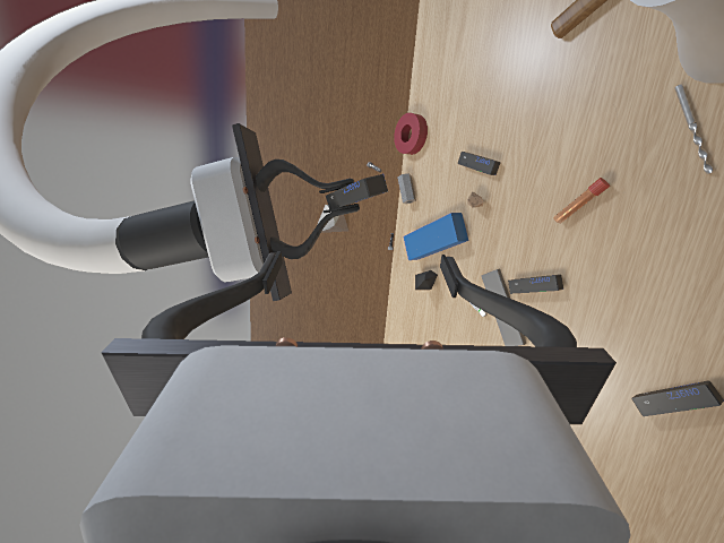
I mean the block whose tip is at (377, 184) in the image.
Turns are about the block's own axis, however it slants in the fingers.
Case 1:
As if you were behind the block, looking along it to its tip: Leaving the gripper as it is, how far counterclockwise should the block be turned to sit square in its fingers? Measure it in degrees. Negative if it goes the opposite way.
6.8

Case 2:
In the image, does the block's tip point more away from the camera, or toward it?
toward
